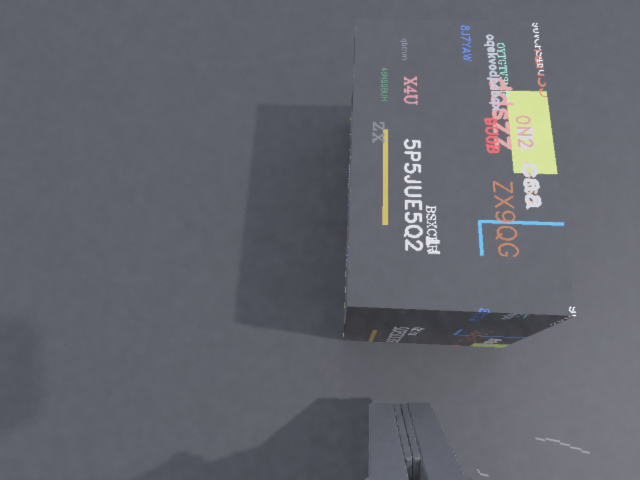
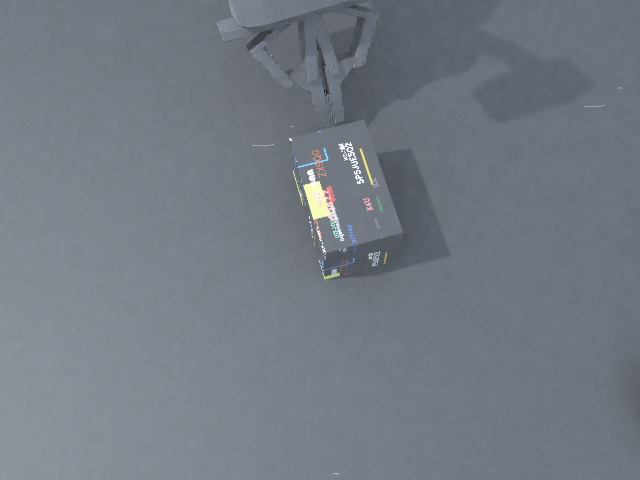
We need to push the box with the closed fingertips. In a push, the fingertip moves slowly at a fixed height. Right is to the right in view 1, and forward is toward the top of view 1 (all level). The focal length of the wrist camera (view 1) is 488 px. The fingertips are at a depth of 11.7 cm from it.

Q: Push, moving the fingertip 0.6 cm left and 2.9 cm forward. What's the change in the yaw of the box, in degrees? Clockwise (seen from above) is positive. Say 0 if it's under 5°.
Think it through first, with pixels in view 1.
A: The push goes from [399, 421] to [370, 303].
In view 1, it goes mostly up.
The center of mass is at [433, 192]. Projected to the push's height, it's at [429, 202].
The push's line passes left of the center of mass.
Pushing up, left of the center of mass, turns it clockwise.
Answer: 6

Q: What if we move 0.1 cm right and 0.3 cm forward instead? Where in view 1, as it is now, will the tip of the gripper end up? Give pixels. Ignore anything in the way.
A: [404, 405]

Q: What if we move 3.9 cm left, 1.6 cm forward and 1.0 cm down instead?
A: [247, 357]

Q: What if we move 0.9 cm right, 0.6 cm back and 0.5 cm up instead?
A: [442, 449]

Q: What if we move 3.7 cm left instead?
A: [247, 421]
